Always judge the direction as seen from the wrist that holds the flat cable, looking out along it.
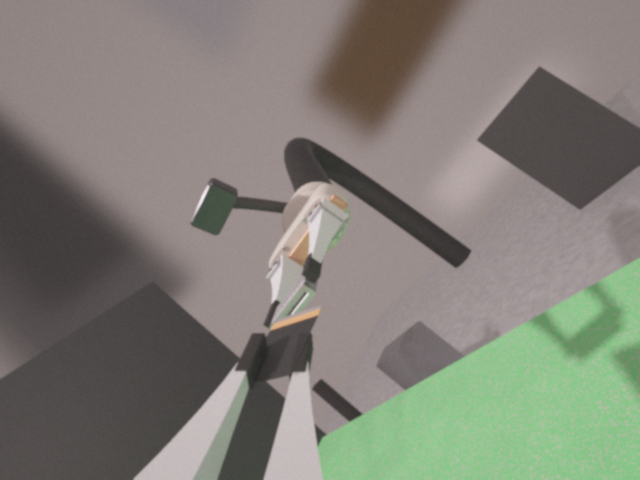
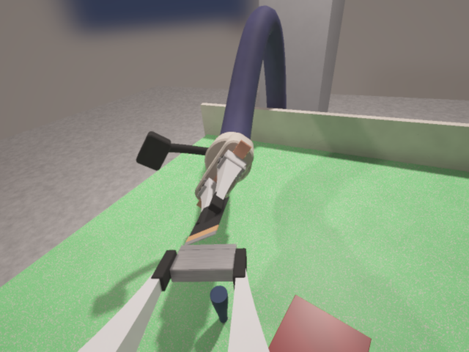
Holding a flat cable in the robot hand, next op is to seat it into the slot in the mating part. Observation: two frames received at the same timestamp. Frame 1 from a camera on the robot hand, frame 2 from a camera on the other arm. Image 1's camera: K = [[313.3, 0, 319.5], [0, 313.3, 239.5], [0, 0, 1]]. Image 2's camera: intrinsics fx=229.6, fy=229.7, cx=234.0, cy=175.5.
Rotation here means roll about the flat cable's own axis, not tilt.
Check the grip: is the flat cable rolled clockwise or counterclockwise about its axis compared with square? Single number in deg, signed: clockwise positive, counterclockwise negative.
-24
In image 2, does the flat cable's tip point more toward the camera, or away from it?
toward
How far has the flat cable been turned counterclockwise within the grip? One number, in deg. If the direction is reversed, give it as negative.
+24
